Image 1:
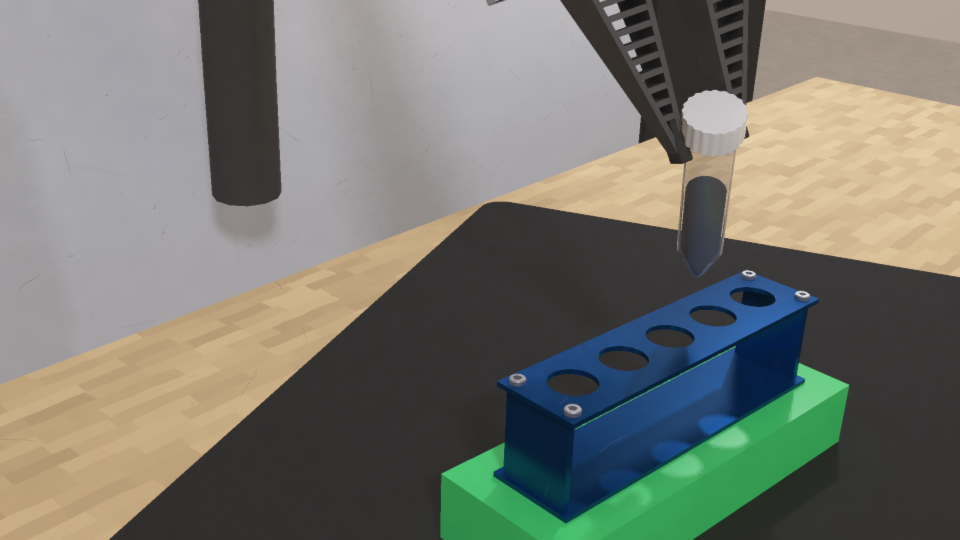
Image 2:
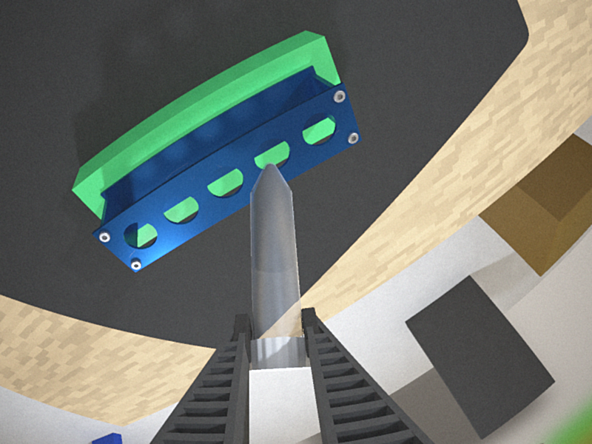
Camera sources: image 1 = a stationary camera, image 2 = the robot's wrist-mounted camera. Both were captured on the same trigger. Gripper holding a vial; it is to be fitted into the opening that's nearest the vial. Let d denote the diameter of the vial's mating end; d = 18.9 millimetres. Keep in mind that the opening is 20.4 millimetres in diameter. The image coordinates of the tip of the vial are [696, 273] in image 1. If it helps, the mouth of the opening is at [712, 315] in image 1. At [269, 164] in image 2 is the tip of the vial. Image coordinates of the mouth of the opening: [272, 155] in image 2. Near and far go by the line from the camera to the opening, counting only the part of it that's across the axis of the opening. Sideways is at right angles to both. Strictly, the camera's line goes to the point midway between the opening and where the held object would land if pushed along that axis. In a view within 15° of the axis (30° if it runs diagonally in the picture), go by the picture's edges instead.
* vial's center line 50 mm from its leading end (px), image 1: [705, 193]
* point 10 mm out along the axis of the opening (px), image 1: [715, 294]
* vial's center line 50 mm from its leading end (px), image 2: [274, 262]
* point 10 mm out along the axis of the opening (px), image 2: [278, 164]
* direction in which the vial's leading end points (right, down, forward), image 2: [-0.07, -0.88, 0.46]
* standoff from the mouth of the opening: 18.7 mm
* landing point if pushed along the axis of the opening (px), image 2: [259, 148]
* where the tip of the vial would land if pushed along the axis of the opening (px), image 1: [692, 312]

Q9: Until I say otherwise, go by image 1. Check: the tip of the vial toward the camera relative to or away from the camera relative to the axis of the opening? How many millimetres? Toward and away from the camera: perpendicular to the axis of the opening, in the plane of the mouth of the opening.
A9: away, 0.9 mm

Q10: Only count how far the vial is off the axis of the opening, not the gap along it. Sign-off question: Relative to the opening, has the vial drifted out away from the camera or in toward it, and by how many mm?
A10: Out away from the camera, 0.9 mm

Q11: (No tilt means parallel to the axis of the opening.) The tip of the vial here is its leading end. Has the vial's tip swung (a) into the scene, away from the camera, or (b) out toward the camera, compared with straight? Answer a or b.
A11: a

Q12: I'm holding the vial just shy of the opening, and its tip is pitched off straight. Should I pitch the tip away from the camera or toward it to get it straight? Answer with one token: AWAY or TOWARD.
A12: TOWARD
